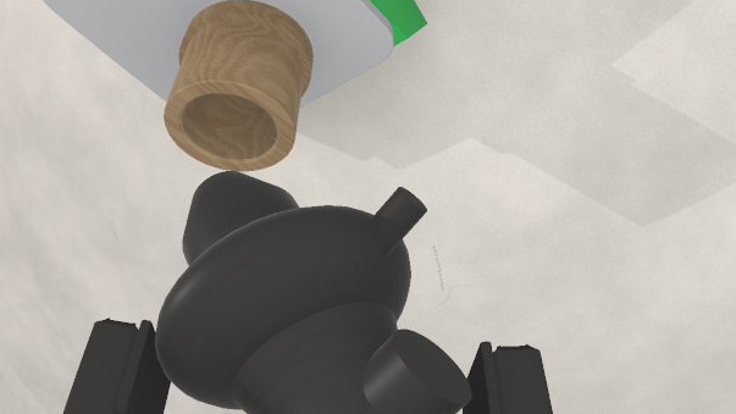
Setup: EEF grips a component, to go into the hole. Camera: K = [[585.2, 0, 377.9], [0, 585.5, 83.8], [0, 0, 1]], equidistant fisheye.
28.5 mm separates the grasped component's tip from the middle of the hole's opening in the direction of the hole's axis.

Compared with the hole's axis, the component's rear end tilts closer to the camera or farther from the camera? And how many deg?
closer, 18 degrees
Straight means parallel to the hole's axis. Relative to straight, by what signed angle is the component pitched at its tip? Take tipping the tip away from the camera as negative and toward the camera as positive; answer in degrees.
-18°
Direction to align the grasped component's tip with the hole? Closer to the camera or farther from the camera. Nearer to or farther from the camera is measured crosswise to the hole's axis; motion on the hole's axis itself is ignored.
farther
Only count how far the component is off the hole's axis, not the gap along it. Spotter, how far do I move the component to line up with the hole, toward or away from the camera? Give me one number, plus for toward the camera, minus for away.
-12.1 mm
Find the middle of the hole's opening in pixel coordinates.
[228, 130]
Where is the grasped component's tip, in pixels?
[222, 196]
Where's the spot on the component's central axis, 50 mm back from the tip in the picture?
[334, 389]
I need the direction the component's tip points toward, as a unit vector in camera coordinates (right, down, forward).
[-0.52, -0.50, 0.69]
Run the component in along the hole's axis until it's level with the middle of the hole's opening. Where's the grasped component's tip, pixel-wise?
[244, 101]
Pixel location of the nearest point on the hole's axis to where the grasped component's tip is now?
[207, 222]
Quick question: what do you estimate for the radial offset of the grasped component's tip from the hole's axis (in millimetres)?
12.3 mm
